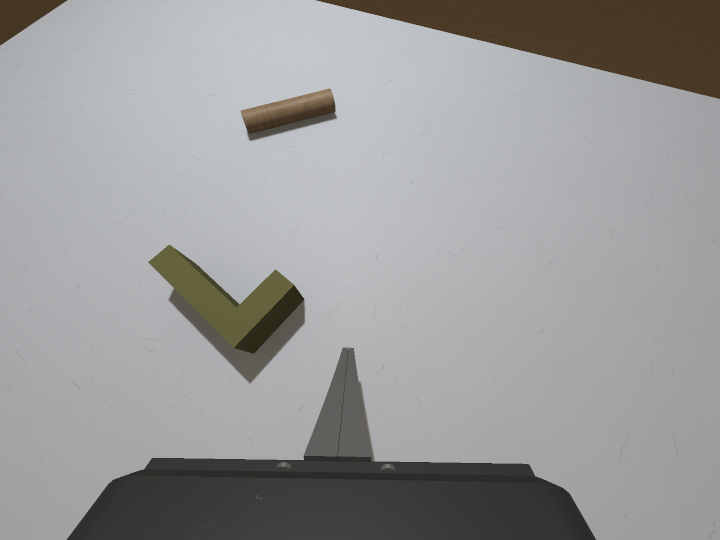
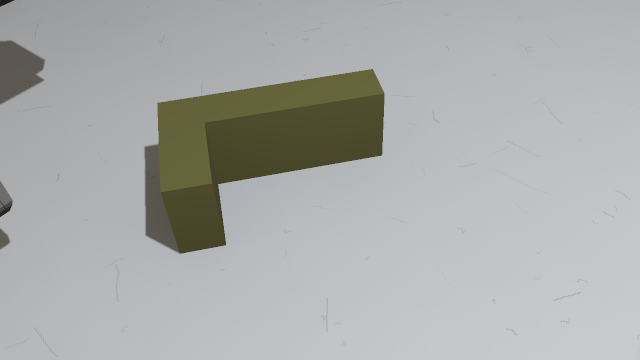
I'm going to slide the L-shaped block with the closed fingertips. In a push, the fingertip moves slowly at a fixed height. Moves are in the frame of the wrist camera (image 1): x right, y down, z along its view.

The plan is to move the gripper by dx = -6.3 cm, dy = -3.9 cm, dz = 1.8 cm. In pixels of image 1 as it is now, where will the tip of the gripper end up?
(249, 283)

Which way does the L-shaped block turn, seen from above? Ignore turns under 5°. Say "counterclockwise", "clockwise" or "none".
counterclockwise

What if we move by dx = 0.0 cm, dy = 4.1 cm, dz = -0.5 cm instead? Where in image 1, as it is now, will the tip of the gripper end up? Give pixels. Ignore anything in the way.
(348, 432)

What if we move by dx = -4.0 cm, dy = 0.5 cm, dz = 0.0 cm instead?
(278, 363)

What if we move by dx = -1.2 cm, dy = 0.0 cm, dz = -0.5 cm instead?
(325, 358)

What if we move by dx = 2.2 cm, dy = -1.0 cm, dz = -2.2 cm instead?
(392, 348)

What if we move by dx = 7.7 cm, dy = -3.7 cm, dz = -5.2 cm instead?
(547, 298)
